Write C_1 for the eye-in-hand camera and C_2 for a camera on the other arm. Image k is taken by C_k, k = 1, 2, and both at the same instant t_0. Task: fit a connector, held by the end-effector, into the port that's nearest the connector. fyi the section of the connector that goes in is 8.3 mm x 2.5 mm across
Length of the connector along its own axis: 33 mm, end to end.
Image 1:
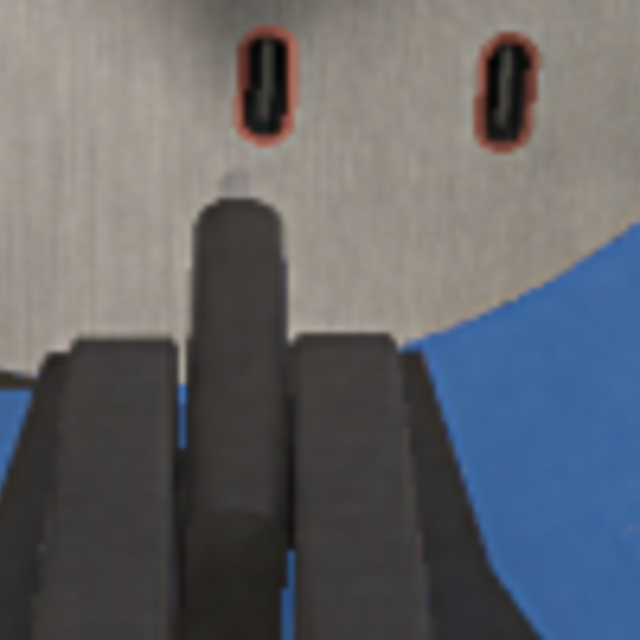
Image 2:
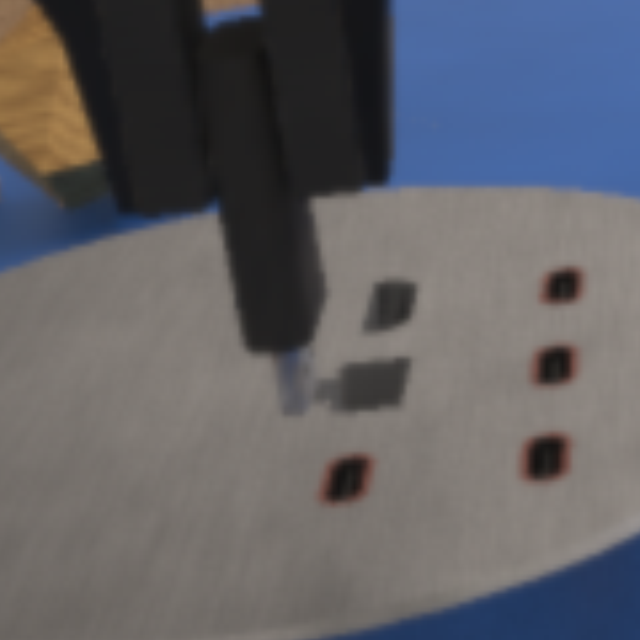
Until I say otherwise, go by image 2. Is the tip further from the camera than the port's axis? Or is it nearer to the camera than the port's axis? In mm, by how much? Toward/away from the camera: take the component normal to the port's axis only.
3.7 mm nearer
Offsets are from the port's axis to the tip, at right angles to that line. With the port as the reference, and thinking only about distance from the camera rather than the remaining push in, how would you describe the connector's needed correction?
Further from the camera
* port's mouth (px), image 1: [266, 86]
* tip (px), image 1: [237, 217]
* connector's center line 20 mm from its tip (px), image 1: [235, 429]
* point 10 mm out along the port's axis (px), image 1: [268, 166]
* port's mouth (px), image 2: [346, 479]
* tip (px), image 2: [300, 398]
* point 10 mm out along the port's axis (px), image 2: [329, 377]
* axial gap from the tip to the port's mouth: 10.1 mm
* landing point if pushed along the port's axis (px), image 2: [319, 502]
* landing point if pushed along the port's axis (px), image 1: [237, 133]
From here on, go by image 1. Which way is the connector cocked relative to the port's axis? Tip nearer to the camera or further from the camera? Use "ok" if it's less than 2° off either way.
ok
